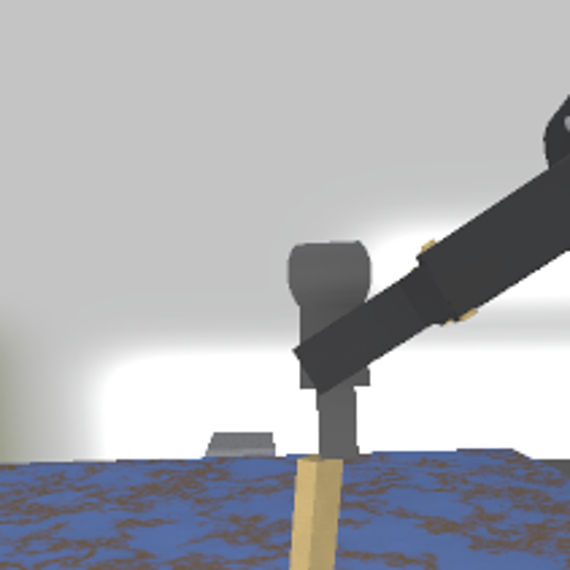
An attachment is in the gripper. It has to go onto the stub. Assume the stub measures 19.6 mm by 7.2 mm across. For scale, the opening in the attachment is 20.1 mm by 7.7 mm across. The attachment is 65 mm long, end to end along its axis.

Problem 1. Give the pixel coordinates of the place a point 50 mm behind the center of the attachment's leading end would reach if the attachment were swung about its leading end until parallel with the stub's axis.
(352, 298)

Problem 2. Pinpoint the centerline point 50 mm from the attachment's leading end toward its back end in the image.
(330, 297)

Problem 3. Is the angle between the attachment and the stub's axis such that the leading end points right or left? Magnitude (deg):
right, 8 deg

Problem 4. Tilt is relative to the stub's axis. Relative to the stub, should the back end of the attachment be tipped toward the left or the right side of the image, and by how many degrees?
Toward the right side, 8 degrees

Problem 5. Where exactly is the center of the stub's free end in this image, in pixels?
(321, 456)

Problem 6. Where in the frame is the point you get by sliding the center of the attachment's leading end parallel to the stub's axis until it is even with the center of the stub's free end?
(338, 459)

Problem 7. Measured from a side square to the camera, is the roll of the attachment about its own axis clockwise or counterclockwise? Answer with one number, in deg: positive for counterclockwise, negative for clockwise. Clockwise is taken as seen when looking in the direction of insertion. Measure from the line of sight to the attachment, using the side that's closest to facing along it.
0

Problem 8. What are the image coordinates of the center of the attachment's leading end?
(339, 453)

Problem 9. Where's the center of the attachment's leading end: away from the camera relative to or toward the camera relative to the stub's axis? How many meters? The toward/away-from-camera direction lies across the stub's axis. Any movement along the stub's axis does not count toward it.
Can't tell exactly from this view: somewhere between 0.008 m toward and 0.009 m away. I'd look again from closer, or from another side.

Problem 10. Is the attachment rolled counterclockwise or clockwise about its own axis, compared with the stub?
counterclockwise

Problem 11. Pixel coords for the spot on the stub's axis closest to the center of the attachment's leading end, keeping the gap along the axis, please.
(321, 450)

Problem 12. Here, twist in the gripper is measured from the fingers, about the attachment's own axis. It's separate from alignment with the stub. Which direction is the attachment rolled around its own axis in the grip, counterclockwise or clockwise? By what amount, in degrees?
counterclockwise, 3 deg

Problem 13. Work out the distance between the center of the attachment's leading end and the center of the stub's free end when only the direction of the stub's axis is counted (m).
0.002 m

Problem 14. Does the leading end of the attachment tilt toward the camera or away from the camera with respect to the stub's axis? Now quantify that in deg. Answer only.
toward, 4 deg
